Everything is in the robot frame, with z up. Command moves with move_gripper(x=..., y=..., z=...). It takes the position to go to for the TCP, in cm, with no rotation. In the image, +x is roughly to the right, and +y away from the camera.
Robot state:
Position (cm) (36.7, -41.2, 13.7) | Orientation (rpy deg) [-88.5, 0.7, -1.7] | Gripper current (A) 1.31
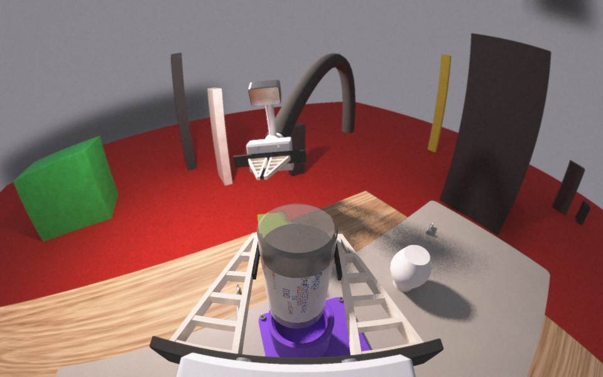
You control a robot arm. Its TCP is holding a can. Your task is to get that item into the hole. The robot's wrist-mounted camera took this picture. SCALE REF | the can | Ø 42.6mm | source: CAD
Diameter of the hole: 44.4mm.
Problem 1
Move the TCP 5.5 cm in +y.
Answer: move_gripper(x=36.7, y=-35.7, z=13.7)

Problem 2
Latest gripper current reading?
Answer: 1.31 A

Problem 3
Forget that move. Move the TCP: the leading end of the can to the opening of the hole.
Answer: move_gripper(x=37.0, y=-41.6, z=12.2)
